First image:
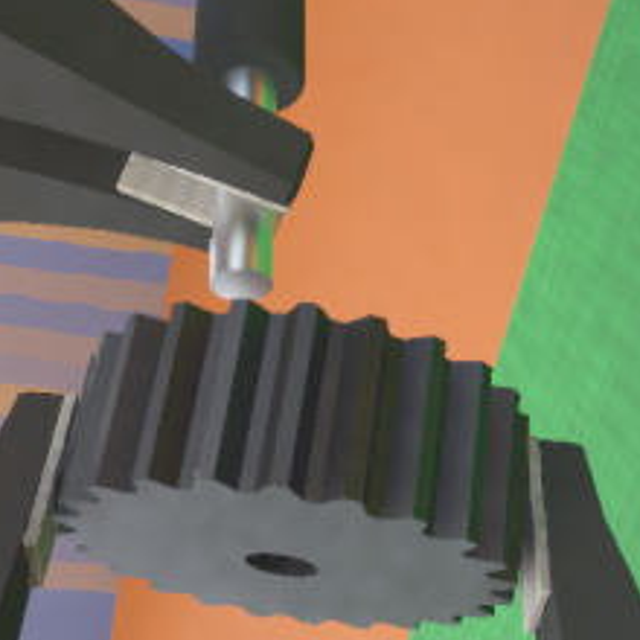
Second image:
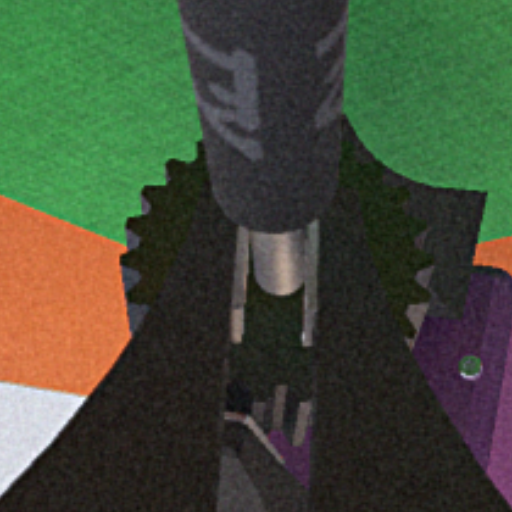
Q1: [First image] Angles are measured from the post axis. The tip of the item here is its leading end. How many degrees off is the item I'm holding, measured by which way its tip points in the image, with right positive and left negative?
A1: 8°
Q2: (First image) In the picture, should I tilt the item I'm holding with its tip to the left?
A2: Yes
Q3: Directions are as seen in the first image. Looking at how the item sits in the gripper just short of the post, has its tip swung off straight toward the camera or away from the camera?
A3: Its tip has swung 2° toward the camera.
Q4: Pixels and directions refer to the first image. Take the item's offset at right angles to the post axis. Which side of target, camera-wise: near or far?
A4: Far.
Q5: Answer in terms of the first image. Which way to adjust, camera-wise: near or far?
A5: Near.
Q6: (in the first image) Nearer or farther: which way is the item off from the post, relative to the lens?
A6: Farther
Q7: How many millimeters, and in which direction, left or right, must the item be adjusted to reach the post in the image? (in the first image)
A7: 7.4 mm, left
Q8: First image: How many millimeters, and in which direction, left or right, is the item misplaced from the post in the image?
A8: 7.4 mm, right
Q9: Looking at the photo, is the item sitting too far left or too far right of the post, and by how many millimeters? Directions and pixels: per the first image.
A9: Too far right, 7.4 mm
